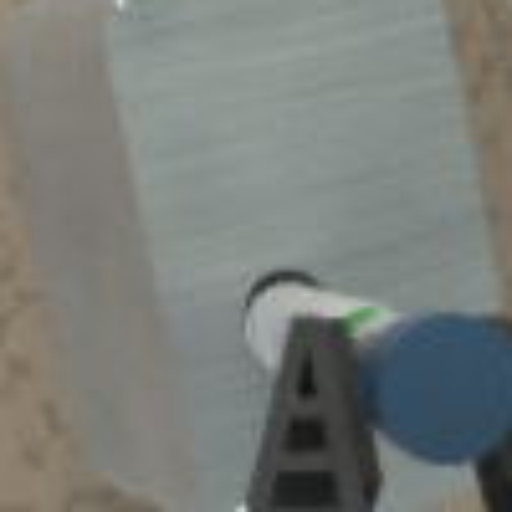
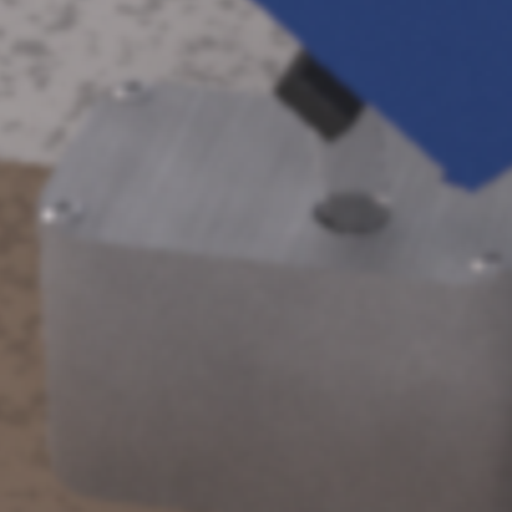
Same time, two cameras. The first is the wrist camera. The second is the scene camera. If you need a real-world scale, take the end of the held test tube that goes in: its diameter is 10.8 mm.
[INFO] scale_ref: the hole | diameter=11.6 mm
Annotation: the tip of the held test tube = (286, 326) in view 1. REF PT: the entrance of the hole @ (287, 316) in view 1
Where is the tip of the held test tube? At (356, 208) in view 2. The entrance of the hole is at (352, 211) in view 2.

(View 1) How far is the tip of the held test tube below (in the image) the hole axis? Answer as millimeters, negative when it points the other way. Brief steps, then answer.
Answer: Leading end at (286, 326), hole at (287, 316)
Gap along the axis ≈ 1.3 mm
Pushed straight in, it lands at (281, 325)
Its miss has a component of 9.8 px toward the bottom of the picture
Scale that way ≈ 7.98 px/mm
Offset = 9.8 / 7.98 = 1.2 mm
Final answer: 1.2
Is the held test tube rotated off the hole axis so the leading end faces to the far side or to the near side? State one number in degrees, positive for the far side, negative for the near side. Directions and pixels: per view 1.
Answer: 14
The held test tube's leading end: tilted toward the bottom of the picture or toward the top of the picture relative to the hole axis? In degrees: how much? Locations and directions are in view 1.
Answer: 3 deg up
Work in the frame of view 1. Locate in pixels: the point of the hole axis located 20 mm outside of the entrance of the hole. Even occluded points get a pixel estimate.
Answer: (364, 327)
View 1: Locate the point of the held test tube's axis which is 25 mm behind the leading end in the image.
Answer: (334, 344)
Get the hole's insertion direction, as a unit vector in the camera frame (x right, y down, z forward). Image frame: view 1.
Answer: [-0.24, -0.06, 0.97]
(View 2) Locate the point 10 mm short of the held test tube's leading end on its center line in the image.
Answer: (350, 164)
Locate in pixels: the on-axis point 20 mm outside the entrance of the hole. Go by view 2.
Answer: (353, 103)
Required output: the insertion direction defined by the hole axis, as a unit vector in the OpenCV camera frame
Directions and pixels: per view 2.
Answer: [-0.08, 0.88, 0.48]
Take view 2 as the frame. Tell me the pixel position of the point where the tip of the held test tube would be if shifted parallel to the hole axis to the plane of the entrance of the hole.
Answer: (356, 215)
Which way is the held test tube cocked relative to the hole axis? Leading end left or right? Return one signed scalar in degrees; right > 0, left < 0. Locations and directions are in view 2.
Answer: 6
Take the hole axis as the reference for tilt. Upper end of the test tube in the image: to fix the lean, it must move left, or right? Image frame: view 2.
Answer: right
